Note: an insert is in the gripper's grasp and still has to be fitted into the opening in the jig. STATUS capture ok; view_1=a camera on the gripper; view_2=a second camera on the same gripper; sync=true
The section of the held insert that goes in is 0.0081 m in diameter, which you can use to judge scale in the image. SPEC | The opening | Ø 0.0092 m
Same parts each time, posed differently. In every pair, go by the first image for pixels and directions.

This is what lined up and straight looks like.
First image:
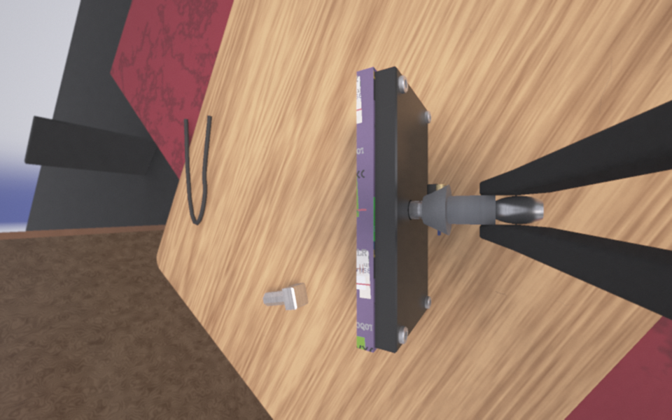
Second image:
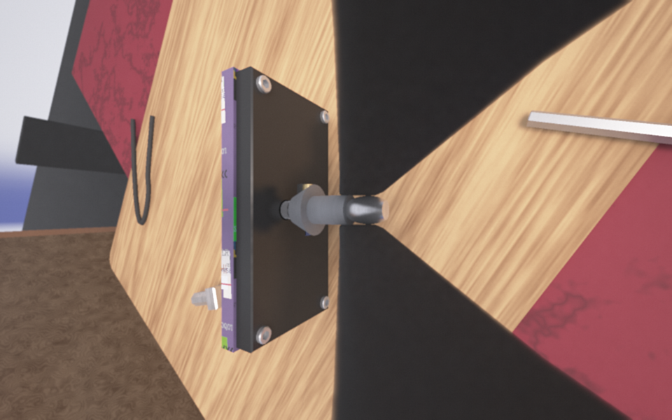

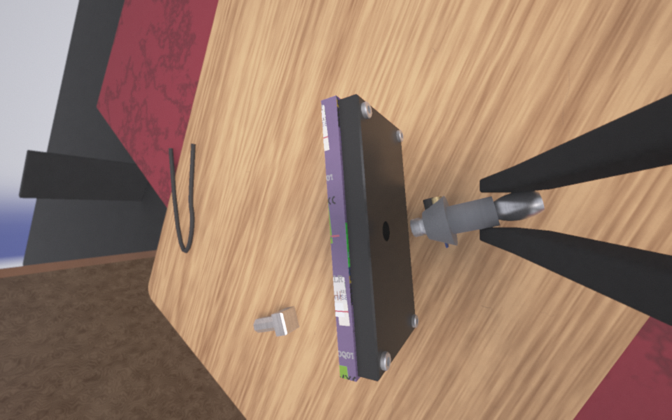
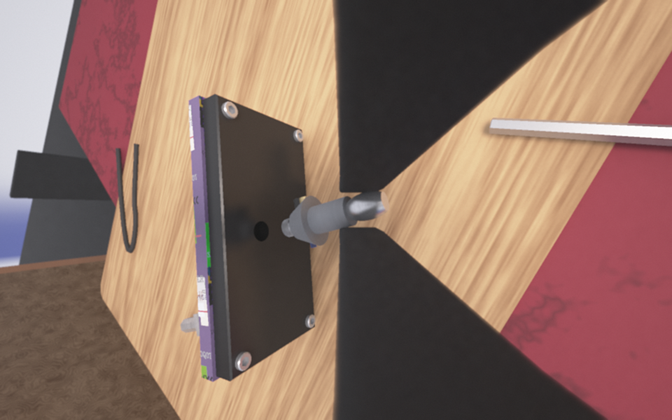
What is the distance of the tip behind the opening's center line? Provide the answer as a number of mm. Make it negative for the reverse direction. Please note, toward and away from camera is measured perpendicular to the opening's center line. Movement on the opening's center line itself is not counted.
5
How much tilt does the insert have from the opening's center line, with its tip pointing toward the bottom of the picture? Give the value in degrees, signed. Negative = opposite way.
9
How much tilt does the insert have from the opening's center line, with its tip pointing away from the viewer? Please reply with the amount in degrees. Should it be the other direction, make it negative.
0
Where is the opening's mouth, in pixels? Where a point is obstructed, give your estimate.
(386, 231)
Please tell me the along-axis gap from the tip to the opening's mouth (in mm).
11
